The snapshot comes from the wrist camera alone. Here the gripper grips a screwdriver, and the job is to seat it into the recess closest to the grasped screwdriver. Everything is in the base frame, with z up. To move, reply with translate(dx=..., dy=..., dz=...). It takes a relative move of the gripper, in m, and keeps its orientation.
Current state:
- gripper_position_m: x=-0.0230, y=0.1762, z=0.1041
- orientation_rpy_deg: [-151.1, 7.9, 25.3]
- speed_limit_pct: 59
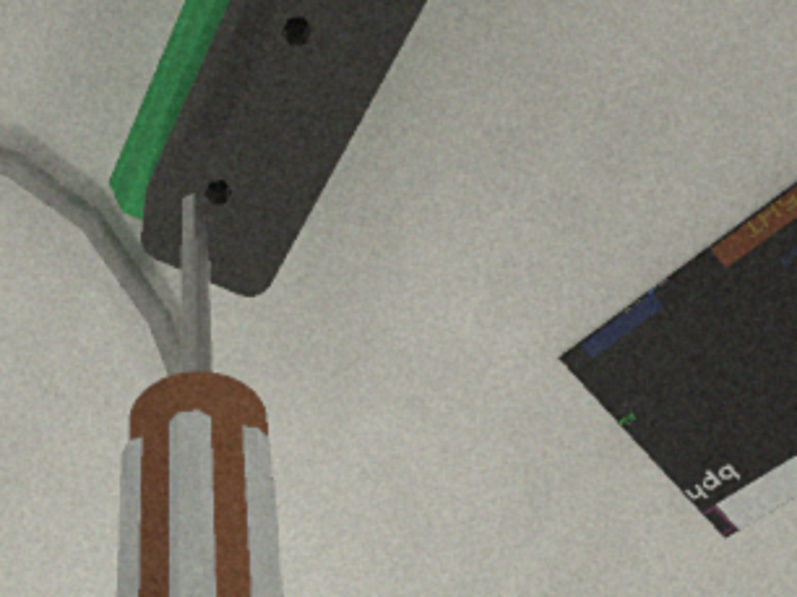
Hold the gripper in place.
translate(dx=0.0000, dy=0.0000, dz=0.0000)
